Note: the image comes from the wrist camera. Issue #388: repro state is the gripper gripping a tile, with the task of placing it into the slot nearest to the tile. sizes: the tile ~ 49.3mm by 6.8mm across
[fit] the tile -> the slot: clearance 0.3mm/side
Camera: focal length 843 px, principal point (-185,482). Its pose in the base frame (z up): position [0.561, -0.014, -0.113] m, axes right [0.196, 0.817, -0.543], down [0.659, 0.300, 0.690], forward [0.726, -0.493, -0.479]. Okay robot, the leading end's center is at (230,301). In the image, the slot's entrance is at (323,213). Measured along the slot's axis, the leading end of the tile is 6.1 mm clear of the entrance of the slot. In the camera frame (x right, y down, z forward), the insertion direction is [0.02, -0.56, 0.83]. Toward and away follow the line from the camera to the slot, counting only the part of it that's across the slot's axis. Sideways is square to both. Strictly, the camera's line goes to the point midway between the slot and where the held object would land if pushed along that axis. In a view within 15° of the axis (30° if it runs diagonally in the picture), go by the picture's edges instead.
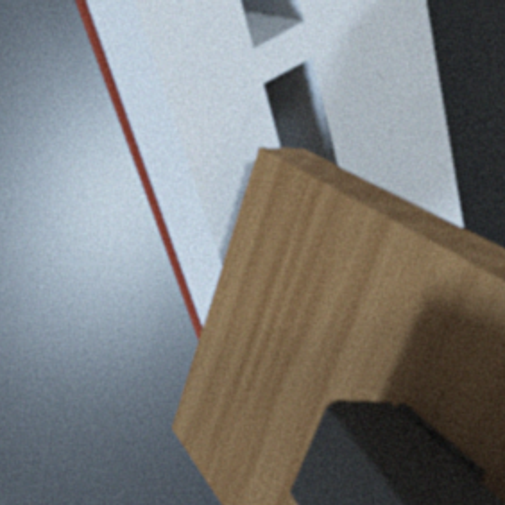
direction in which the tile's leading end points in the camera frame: [0.02, -0.56, 0.83]
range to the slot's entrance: 16.9 cm
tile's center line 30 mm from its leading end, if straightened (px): (314,383)
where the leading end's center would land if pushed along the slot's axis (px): (217,288)
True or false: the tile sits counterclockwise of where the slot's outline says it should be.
False.
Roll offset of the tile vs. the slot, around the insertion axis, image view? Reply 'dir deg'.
cw 32
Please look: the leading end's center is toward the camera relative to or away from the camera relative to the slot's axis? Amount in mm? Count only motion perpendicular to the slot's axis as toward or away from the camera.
toward, 5 mm
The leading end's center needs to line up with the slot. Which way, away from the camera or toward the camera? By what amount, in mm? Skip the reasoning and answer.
away, 5 mm
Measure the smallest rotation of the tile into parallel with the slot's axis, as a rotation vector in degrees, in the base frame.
[0, 0, 0]
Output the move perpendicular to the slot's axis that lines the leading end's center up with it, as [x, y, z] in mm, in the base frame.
[-9.6, 12.0, -11.4]
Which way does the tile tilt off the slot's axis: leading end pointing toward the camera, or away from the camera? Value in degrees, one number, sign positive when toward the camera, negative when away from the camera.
0
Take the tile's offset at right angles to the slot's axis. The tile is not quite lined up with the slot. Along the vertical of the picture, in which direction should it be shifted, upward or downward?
Upward
